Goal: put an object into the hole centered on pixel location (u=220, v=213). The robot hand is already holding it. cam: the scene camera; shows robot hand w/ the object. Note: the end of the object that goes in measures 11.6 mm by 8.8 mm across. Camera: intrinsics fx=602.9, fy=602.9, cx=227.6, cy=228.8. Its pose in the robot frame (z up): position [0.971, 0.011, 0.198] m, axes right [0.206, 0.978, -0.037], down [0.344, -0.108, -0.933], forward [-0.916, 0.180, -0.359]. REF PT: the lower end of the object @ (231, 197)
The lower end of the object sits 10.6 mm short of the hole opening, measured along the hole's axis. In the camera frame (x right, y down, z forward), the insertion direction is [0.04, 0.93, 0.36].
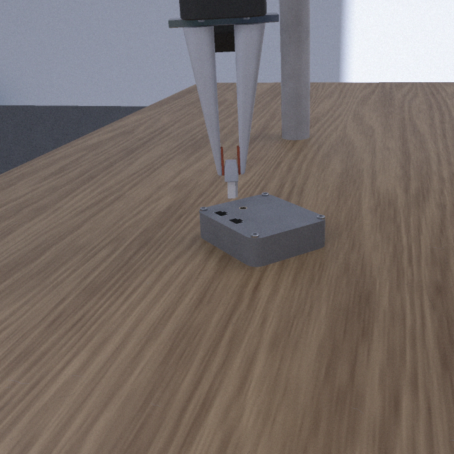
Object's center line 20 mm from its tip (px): (231, 174)
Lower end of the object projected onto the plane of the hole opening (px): (231, 208)
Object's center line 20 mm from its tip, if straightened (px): (230, 175)
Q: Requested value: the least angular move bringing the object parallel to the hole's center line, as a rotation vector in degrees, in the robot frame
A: [2, 5, 0]
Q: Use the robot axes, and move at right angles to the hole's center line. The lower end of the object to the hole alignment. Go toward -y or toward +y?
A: -y
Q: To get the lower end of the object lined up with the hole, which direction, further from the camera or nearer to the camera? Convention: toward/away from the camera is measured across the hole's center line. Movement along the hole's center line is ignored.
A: Nearer
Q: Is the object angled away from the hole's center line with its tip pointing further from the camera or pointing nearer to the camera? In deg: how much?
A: Nearer, 5.1°
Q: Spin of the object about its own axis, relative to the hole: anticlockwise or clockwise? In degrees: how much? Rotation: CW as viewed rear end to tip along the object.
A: Hard to tell from this view: somewhere between 40.0° clockwise and 4.0° clockwise. A closer look or another angle would help.
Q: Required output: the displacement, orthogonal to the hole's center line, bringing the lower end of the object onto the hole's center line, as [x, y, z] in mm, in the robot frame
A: [10.4, -12.2, 0.0]
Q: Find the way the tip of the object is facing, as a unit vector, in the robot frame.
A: [0.08, -0.04, -1.00]
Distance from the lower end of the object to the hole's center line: 16.0 mm
